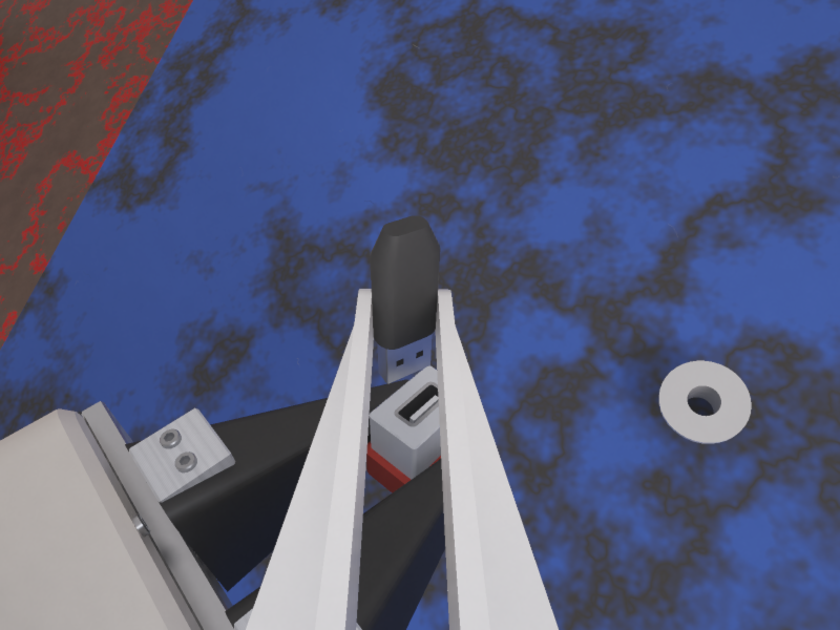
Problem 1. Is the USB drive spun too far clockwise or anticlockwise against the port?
clockwise
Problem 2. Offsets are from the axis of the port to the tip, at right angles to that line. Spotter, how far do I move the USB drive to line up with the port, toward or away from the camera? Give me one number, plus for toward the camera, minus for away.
+2.4 mm
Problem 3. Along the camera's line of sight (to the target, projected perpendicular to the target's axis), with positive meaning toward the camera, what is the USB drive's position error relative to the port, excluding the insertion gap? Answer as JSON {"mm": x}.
{"mm": -2.4}
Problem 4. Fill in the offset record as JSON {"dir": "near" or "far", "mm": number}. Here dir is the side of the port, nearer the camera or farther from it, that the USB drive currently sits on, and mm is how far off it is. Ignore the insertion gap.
{"dir": "far", "mm": 2.4}
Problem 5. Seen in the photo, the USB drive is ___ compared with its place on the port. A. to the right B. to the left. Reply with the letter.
B
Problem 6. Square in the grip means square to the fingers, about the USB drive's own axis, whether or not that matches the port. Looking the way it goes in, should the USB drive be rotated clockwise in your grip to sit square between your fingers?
Yes
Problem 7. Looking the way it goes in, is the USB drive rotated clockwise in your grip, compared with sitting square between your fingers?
No
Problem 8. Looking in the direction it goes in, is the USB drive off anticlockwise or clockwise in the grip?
anticlockwise
